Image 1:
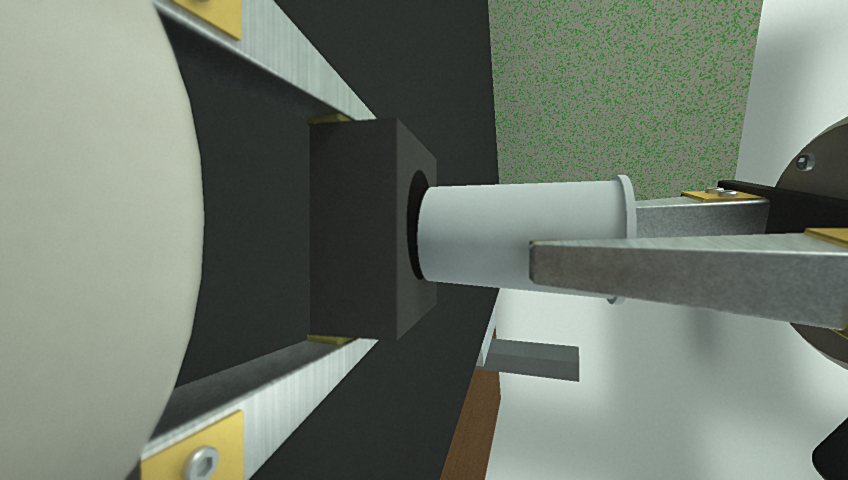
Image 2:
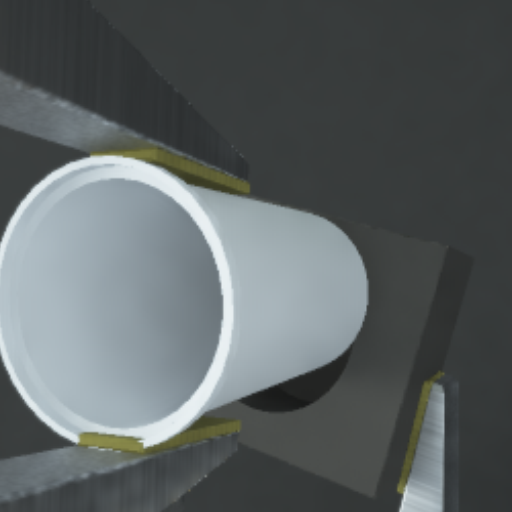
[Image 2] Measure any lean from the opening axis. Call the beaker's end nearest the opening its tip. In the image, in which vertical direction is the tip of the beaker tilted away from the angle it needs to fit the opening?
Up

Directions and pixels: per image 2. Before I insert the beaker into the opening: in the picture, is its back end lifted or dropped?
Dropped

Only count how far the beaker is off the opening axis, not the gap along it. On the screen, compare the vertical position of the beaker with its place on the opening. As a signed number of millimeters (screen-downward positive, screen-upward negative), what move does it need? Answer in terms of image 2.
+7.0 mm

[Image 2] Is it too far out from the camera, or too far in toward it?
Too far in toward the camera, 4.4 mm.

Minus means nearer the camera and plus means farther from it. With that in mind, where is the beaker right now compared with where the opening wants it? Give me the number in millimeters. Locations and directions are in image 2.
-4.4 mm
